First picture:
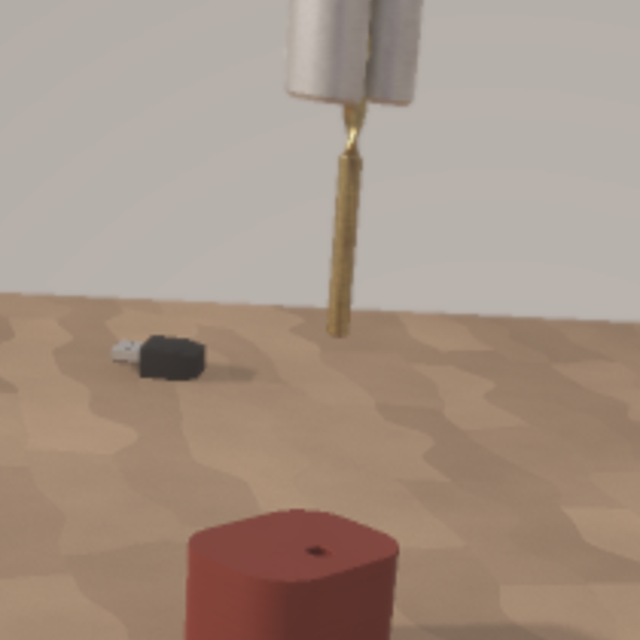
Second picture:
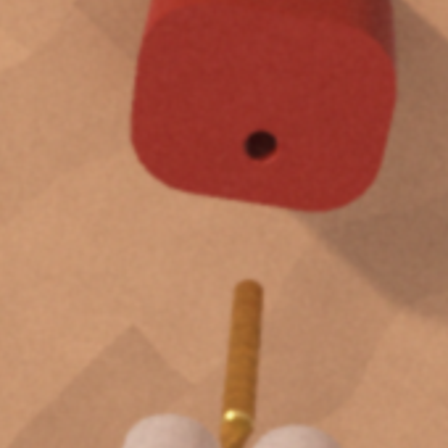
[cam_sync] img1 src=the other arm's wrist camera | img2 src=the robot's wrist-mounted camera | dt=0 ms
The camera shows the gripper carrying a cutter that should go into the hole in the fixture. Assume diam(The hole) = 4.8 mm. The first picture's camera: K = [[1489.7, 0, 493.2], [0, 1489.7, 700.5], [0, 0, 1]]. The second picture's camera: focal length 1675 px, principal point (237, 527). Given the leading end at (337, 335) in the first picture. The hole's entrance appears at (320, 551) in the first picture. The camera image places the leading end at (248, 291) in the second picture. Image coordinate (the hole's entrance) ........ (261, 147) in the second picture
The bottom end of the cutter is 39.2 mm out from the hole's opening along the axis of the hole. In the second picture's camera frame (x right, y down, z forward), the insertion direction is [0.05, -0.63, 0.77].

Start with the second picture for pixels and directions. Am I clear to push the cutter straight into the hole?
Yes. It's lined up and straight, so push it straight in.
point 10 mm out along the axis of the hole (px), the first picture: (324, 498)
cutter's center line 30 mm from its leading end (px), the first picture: (351, 149)
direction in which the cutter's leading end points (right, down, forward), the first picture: [-0.12, 0.90, 0.43]
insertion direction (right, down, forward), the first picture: [-0.12, 0.90, 0.43]
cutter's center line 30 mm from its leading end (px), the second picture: (236, 432)
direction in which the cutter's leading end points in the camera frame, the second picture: [0.05, -0.63, 0.77]
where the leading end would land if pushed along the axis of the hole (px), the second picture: (261, 148)
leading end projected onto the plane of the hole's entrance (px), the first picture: (320, 551)
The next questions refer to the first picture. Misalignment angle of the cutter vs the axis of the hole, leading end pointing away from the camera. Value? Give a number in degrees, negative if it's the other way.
0
